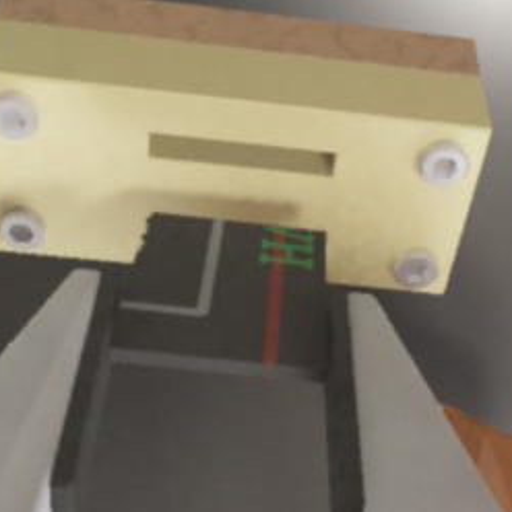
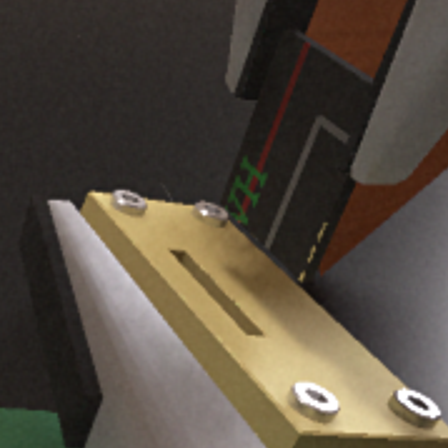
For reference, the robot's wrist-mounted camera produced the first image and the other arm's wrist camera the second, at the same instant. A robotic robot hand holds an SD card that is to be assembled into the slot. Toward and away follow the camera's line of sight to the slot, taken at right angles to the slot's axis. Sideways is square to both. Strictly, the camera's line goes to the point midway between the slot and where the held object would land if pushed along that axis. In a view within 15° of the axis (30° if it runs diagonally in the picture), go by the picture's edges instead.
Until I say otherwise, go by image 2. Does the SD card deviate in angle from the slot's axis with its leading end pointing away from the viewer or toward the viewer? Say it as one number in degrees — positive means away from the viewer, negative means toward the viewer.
8

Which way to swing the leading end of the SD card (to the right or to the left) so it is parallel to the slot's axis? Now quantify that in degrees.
5 degrees left

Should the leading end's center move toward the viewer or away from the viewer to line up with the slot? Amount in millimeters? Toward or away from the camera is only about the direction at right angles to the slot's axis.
3.3 mm toward
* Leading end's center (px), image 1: [237, 227]
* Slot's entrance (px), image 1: [241, 155]
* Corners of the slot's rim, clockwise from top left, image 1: [147, 133], [336, 153], [332, 177], [147, 157]
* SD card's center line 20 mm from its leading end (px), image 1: [225, 307]
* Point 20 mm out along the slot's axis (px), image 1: [234, 246]
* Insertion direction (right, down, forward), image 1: [0.00, -0.71, 0.70]
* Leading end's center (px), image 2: [262, 240]
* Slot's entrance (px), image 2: [214, 289]
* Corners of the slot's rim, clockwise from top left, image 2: [167, 248], [186, 250], [267, 336], [247, 334]
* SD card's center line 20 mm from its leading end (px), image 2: [307, 131]
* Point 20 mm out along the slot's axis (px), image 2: [268, 185]
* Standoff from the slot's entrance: 10.1 mm
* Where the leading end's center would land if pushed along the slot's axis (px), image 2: [236, 291]
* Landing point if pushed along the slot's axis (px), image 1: [240, 183]

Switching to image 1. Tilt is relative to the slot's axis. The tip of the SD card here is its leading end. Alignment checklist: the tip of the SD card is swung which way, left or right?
right

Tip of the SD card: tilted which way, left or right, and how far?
2° to the right

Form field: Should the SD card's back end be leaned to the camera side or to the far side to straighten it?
The back end should be leaned 9° to the far side.

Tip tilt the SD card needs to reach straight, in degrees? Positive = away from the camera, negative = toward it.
-9°

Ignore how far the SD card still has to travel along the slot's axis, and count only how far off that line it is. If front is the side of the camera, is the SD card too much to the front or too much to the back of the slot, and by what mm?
Too much to the back, 4.6 mm.

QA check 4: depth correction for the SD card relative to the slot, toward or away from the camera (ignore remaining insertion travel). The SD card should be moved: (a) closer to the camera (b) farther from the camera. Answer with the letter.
a
